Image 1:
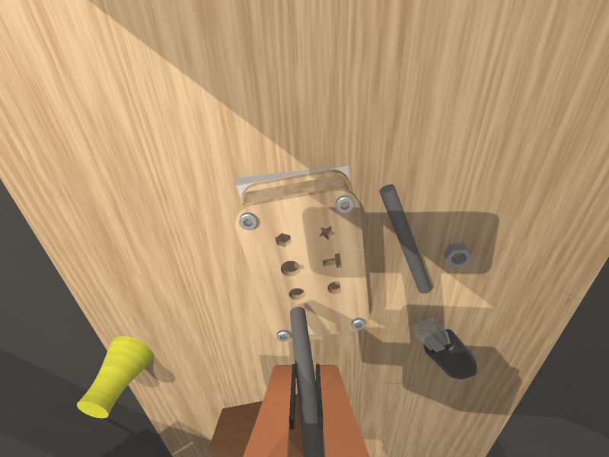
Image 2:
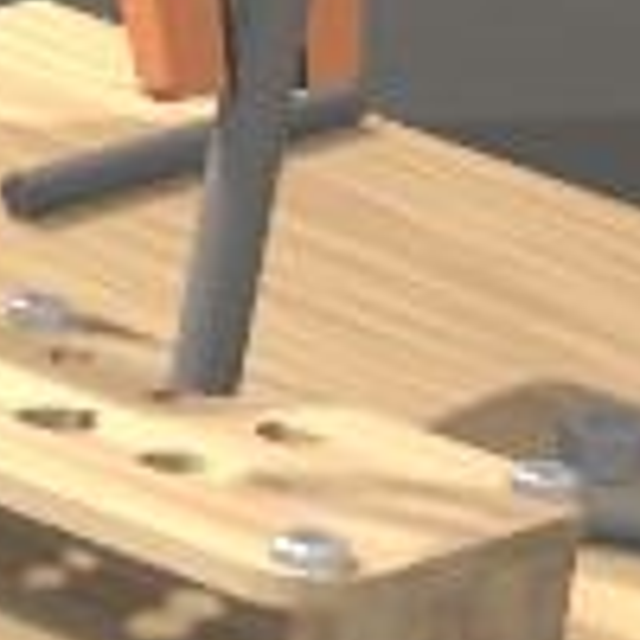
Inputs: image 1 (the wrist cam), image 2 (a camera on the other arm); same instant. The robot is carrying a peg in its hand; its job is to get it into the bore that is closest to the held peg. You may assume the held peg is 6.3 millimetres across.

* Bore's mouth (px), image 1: [297, 294]
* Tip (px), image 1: [297, 312]
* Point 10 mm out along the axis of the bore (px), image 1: [297, 311]
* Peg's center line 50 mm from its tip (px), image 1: [314, 449]
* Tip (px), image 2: [204, 386]
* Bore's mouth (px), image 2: [176, 461]
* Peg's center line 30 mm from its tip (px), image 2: [264, 48]
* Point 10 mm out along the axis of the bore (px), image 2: [188, 354]
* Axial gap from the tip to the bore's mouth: 7.8 mm
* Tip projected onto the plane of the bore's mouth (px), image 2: [194, 470]
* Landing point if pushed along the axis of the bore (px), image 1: [296, 298]
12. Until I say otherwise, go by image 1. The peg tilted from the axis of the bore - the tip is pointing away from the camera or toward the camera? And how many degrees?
Toward, 1°
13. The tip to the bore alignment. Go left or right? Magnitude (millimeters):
Right, 0.1 mm
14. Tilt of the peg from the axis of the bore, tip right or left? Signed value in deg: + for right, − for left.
-3
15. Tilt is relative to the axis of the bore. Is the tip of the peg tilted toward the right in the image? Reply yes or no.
no
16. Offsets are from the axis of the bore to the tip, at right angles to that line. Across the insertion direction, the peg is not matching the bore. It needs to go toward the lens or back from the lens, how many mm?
Toward the lens, 2.6 mm.
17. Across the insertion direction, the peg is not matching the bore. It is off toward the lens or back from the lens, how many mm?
Back from the lens, 2.6 mm.
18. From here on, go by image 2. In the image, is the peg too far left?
No
